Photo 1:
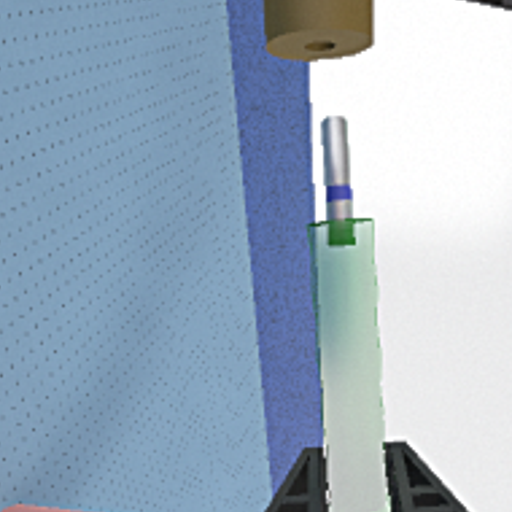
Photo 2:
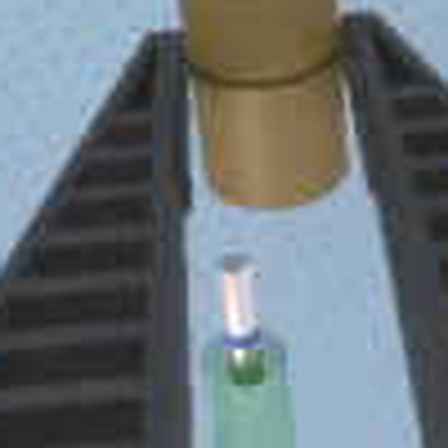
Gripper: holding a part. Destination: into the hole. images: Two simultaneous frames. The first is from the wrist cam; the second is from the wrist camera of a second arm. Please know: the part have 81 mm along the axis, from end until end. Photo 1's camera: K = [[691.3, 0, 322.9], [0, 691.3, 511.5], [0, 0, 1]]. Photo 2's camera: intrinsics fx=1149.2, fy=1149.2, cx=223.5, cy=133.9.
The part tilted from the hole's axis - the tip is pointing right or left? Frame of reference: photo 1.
Left
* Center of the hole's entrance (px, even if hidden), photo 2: (276, 167)
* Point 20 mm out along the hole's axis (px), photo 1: (326, 209)
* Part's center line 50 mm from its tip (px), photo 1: (357, 485)
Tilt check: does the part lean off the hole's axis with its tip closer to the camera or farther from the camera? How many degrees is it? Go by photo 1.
Farther, 1.2°
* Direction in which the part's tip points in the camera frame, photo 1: [-0.08, -0.94, -0.32]
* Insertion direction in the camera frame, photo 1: [-0.04, -0.94, -0.34]
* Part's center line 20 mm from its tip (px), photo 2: (250, 405)
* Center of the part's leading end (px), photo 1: (333, 117)
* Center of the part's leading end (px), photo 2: (232, 263)
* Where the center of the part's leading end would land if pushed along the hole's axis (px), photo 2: (221, 189)
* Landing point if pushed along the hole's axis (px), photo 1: (330, 31)
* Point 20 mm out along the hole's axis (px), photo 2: (292, 315)
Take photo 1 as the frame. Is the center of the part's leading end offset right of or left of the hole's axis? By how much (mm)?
Right, 1.5 mm
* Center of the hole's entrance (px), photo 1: (320, 46)
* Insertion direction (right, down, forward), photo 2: [-0.11, -0.83, -0.54]
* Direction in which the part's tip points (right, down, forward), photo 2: [-0.10, -0.85, -0.51]
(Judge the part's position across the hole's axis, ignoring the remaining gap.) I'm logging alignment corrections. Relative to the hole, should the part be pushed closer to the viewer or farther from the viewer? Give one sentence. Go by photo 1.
It should be pushed farther from the viewer.
